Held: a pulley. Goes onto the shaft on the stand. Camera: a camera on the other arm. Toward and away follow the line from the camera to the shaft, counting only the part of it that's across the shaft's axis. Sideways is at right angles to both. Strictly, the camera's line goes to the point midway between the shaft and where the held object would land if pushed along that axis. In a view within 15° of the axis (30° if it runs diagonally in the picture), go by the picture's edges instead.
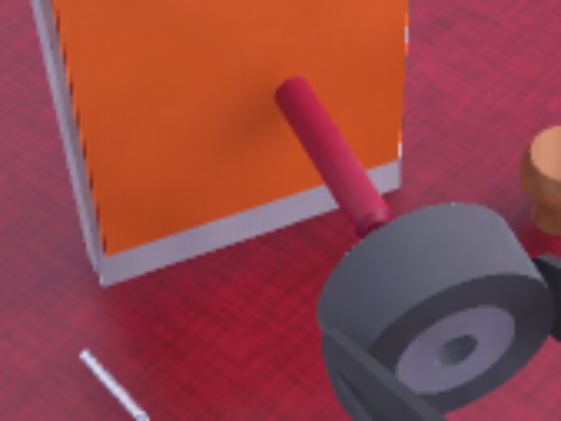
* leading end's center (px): (413, 278)
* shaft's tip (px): (377, 229)
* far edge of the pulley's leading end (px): (442, 325)
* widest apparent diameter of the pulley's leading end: 213 px
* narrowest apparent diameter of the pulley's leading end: 119 px
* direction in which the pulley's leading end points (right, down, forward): [-0.34, -0.75, 0.57]
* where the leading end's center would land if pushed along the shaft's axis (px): (373, 215)
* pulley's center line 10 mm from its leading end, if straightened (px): (435, 314)

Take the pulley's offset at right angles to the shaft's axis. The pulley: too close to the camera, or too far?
Too close

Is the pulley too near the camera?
Yes
